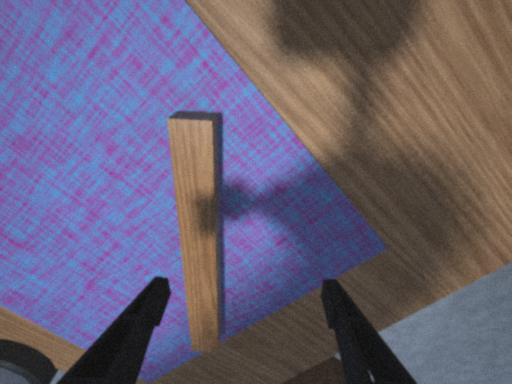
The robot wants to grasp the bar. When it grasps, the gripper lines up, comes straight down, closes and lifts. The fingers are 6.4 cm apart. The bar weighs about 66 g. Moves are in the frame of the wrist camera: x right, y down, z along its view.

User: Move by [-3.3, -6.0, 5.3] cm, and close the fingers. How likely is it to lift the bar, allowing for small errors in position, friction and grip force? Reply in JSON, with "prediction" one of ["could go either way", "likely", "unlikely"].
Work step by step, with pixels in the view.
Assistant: Open fingertips: [144, 157] and [247, 159]
Their height above the table: 1.4 cm
Way in: clear.
The fingers overlap it by 0.7 cm from their tips.
Width at the pads: 2.4 cm
Once gripped, the pads press on it head-on.
Weight: about 66 g
Center of mass: [202, 255], 8.1 cm horizontally from the middle of where it's gripped
The pads can hold that.
Answer: {"prediction": "likely"}
